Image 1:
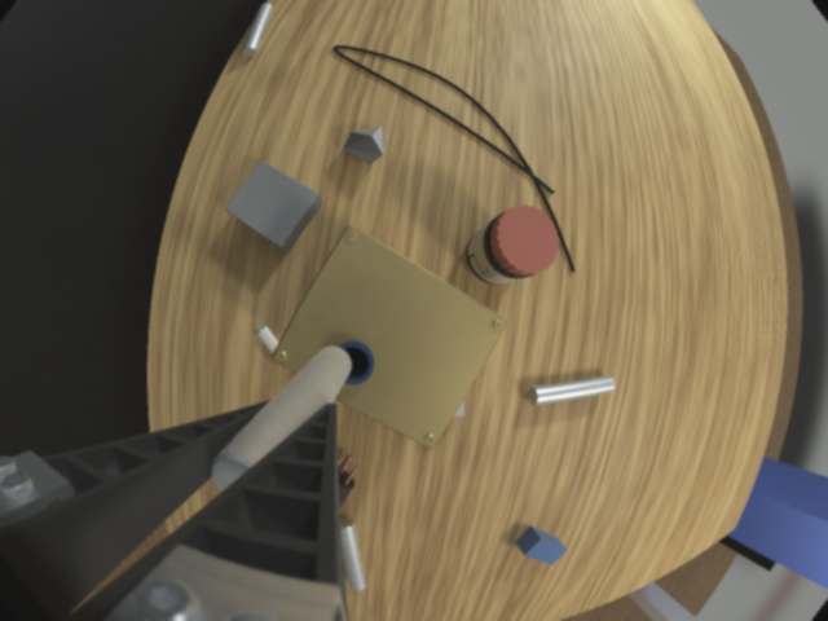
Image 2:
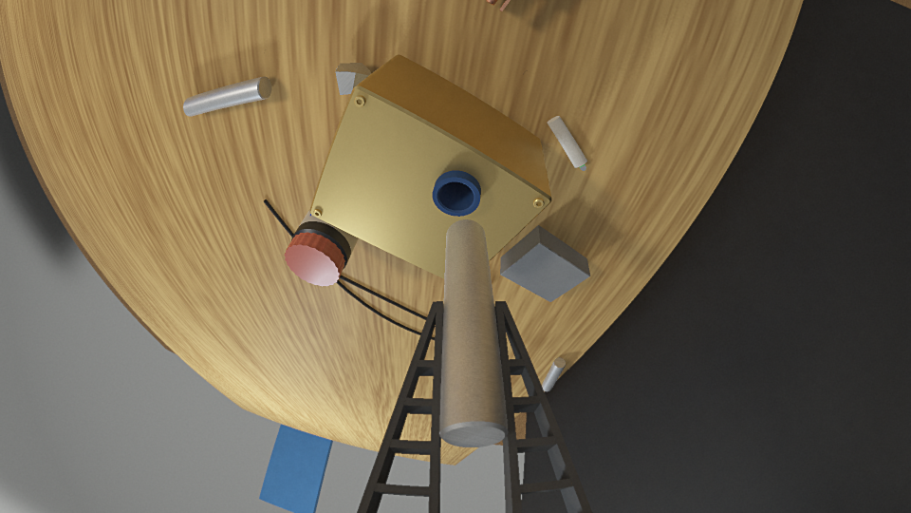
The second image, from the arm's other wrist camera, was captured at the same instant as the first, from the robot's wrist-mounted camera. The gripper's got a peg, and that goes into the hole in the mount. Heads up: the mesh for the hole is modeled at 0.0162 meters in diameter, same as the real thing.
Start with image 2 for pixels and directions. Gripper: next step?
Swing the peg's back end 6° left and 10° to the far side, pivoting on its tip. Shift the peg 6.9 mm left and 2.6 mm to the near side. Then guide it straight in.
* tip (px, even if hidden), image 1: [334, 363]
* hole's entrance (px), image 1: [352, 363]
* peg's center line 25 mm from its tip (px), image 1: [317, 384]
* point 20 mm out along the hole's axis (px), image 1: [349, 370]
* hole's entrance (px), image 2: [456, 197]
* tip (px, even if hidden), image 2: [465, 235]
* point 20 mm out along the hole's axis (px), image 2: [450, 226]
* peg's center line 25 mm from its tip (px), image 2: [467, 274]
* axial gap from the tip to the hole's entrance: 20.9 mm
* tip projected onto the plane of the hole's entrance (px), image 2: [470, 204]
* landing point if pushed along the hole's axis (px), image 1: [339, 356]

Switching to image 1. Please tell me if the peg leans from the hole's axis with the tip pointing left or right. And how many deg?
right, 7°

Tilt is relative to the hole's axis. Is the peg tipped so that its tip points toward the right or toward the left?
Its tip points toward the right.
